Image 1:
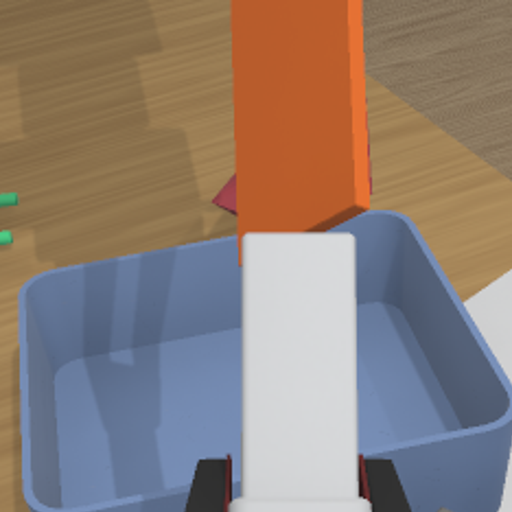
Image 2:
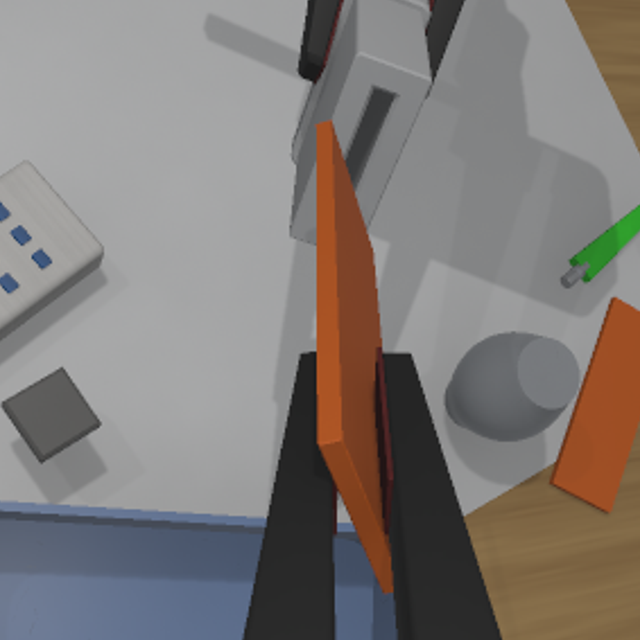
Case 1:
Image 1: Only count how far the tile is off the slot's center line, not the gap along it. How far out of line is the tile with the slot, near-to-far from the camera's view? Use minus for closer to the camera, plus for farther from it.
+1.7 mm

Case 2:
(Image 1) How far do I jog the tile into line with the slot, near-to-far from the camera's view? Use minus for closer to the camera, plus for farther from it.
-1.7 mm

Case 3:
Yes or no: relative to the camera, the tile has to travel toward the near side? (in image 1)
Yes

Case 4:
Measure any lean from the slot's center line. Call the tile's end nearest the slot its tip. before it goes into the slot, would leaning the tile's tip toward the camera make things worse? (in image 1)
no

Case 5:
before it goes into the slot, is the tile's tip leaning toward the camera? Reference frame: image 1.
no

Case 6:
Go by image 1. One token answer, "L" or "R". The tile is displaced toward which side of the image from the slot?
R

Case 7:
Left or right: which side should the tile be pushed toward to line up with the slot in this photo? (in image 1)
left

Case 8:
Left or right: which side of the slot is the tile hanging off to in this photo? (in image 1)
right

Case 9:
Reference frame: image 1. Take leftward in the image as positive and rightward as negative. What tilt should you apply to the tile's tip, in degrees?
2°

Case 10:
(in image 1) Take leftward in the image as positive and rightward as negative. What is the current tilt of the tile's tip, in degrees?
-2°

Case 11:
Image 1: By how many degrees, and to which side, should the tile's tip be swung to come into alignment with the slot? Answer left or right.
2 degrees, left
